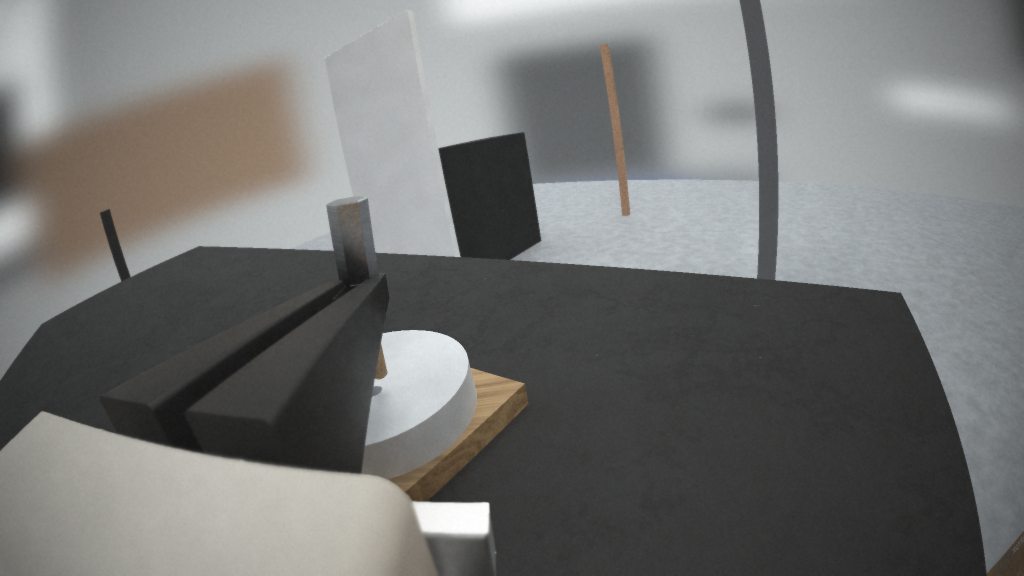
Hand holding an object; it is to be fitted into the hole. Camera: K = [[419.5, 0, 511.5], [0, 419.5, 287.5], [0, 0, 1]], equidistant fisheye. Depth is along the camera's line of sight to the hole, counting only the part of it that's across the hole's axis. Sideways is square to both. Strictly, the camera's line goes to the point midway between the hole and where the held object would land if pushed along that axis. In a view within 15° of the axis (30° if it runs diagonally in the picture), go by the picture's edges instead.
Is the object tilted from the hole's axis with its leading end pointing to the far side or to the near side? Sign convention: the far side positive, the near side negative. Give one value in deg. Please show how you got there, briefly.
Leading end at (379, 376)
50 mm back along its center line: (354, 252)
If it were straight, that would be at (339, 254)
The difference has a component of 1.7 px to the near side
At about 0.6 px/mm, that's 1.7 / 0.6 = 2.8 mm
Its back end leans asin(2.8 / 50) = 3° that way, so its leading end points to the far side
So: 3
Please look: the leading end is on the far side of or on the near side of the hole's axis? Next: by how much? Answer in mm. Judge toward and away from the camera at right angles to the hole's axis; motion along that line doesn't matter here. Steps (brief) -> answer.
Leading end at (379, 376), hole at (372, 390)
Gap along the axis ≈ 6.9 mm
Pushed straight in, it lands at (385, 390)
Its miss has a component of 3.9 px to the near side
Scale that way ≈ 1.27 px/mm
Offset = 3.9 / 1.27 = 3.1 mm
So: Near side, 3.1 mm
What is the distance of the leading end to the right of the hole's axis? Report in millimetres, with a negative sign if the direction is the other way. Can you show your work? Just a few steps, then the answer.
Leading end at (379, 376), hole at (372, 390)
Gap along the axis ≈ 6.9 mm
Pushed straight in, it lands at (385, 390)
Its miss has a component of 11.5 px right
Scale that way ≈ 2.45 px/mm
Offset = 11.5 / 2.45 = 4.7 mm
So: 4.7
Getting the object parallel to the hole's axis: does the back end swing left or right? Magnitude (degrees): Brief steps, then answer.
Leading end at (379, 376)
50 mm back along its center line: (354, 252)
If it were straight, that would be at (339, 254)
The difference has a component of 14.5 px right
At about 2.85 px/mm, that's 14.5 / 2.85 = 5.1 mm
Its back end leans asin(5.1 / 50) = 6° that way, so its leading end points left
So: Left, 6°
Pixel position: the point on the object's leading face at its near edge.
(380, 379)
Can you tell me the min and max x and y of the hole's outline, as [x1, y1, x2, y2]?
[364, 385, 381, 396]
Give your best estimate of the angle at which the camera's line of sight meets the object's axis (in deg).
58°
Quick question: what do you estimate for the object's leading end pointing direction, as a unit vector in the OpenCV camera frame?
[0.05, 0.92, 0.38]
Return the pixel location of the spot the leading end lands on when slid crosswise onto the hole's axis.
(367, 376)
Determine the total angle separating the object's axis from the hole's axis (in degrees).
7°
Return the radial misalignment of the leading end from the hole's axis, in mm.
5.6 mm
